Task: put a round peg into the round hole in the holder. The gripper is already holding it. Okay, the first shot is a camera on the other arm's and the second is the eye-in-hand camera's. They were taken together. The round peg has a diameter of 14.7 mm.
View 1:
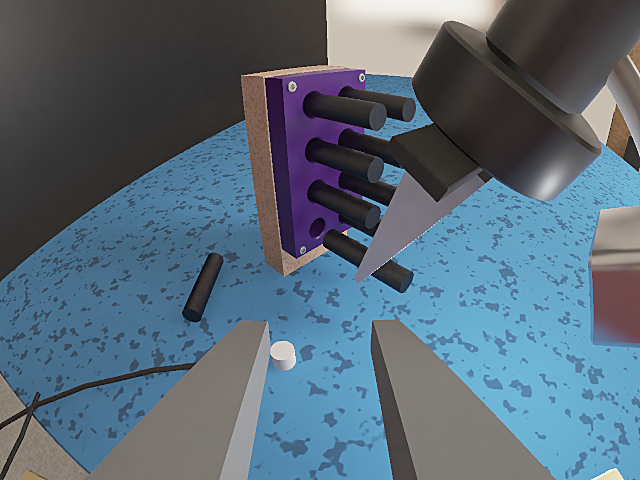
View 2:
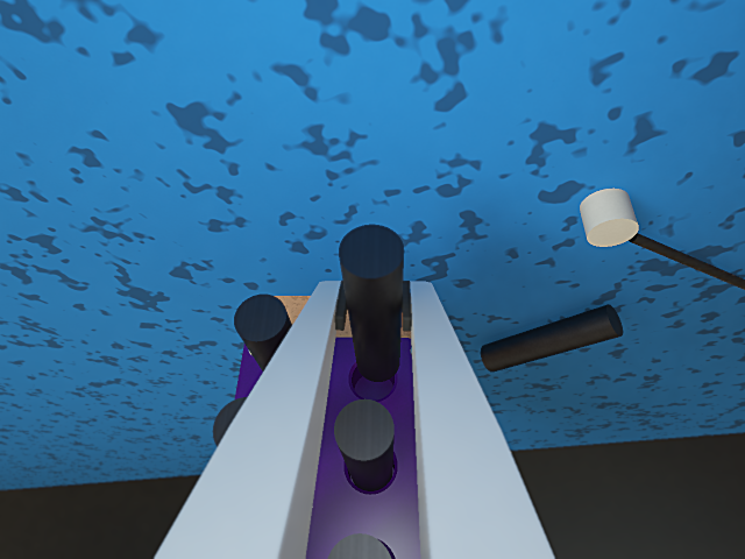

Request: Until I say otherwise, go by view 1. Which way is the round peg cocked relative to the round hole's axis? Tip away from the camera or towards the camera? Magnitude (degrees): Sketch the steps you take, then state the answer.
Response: If it were straight, the round peg would be seen about 54° from end-on
It's seen about 55° from end-on
Its tail end leans 55 - 54 = 1° away from the camera, so its tip points towards the camera
So: towards, 1°
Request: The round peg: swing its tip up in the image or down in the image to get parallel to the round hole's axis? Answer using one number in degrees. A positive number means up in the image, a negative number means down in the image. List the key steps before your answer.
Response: Tip at (330, 238)
50 mm back along its center line: (387, 271)
If it were straight, that would be at (386, 270)
The difference has a component of 0.5 px down in the image
At about 1.62 px/mm, that's 0.5 / 1.62 = 0.3 mm
Its tail end leans asin(0.3 / 50) = 0° that way
So: 0
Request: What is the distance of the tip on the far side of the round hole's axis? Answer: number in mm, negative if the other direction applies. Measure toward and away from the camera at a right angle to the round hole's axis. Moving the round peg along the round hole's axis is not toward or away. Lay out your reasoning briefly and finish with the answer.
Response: View 1: tip at (330, 238), round hole at (318, 228)
View 2: tip at (378, 361), round hole at (373, 378)
Let g be the gap along the axis, d the offset away from view 1's camera, and s the offset downward in view 1
s ≈ 2.2 mm
In view 1 it looks 10.6 mm out along the axis: 0.78 g + 0.63 d = 10.6
In view 2 it looks 2.2 mm across the axis (right is positive): -0.64 d + 0.77 s = 2.2
Solving: g = 14.2 mm, d = -0.8 mm
So: -0.8
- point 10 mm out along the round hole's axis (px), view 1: (327, 233)
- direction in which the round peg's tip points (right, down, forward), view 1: [-0.69, -0.41, 0.60]
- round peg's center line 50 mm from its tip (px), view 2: (373, 285)
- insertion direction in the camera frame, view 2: [0.03, 0.51, 0.86]
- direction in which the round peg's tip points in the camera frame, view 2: [0.03, 0.52, 0.85]
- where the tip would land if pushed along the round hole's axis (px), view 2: (378, 375)
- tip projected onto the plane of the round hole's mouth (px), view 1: (316, 230)
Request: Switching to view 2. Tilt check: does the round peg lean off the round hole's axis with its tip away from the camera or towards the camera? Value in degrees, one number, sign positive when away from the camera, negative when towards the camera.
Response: -1
